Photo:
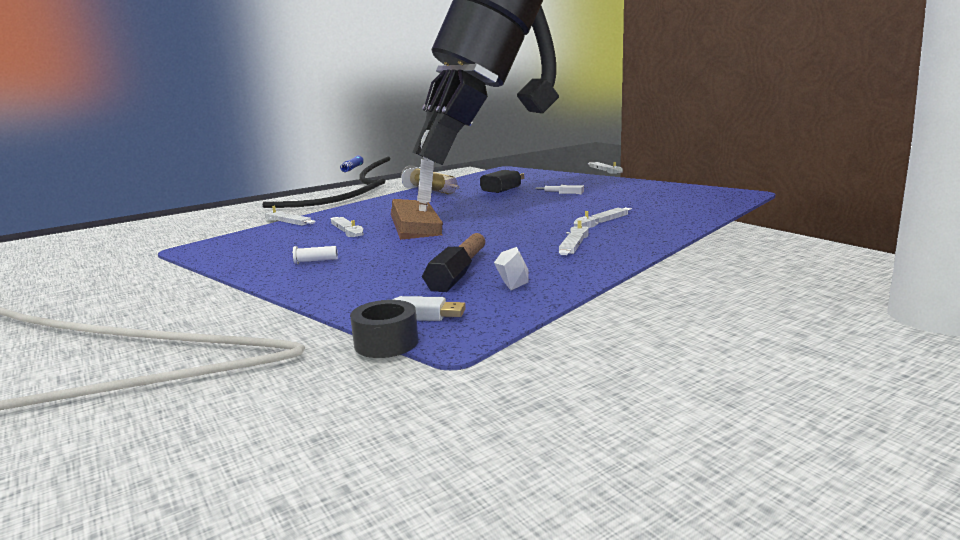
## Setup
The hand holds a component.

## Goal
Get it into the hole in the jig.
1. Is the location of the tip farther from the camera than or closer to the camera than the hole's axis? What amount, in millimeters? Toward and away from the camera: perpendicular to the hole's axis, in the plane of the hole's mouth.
Can't tell exactly from this view: probably between 8 mm closer and 11 mm farther. A closer look or another angle would help.
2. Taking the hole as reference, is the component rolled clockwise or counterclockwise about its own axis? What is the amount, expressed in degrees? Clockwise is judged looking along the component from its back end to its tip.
Hard to tell from this view: probably between 18° clockwise and 39° counterclockwise. A closer look or another angle would help.
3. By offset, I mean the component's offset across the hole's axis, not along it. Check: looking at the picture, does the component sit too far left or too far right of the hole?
Too far right
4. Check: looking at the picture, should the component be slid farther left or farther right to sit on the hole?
Farther left
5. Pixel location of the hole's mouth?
[419, 210]
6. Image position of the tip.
[422, 210]
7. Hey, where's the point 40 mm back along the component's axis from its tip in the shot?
[427, 166]
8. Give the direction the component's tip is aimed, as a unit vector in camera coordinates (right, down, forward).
[-0.12, 0.94, 0.31]
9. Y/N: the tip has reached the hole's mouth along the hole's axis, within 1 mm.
Yes
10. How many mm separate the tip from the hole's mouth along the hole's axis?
0 mm
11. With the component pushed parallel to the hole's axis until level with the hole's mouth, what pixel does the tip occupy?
[422, 211]
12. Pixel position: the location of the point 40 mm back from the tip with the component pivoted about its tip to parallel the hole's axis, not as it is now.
[426, 166]
